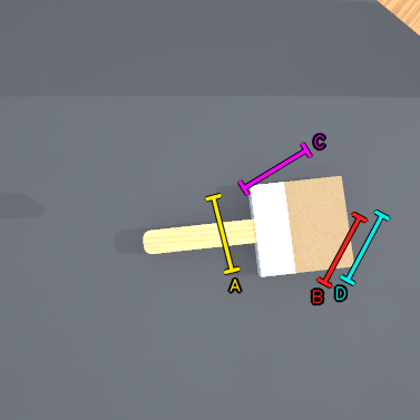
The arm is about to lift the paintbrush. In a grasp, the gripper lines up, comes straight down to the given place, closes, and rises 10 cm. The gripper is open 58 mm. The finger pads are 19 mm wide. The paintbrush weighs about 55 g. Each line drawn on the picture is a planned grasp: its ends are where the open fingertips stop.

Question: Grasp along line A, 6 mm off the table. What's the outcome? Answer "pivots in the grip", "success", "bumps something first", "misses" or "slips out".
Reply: success
